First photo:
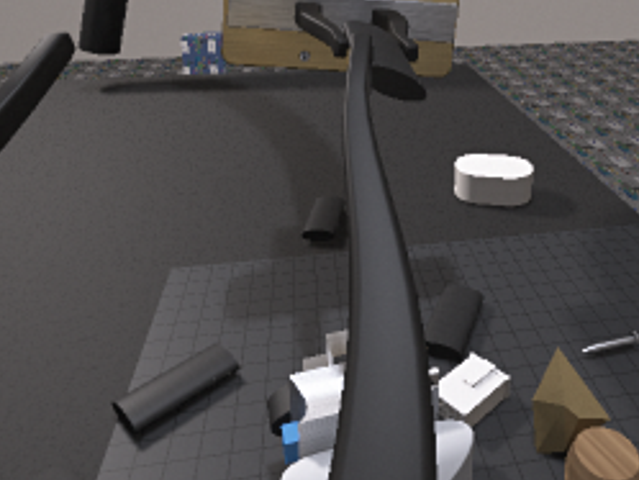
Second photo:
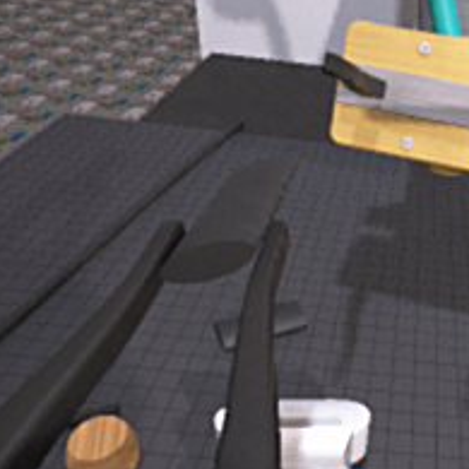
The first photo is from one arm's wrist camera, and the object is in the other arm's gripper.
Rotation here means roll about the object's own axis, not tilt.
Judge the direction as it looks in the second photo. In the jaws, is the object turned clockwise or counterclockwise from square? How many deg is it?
19° counterclockwise
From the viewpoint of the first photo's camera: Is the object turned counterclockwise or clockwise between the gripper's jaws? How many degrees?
19° clockwise
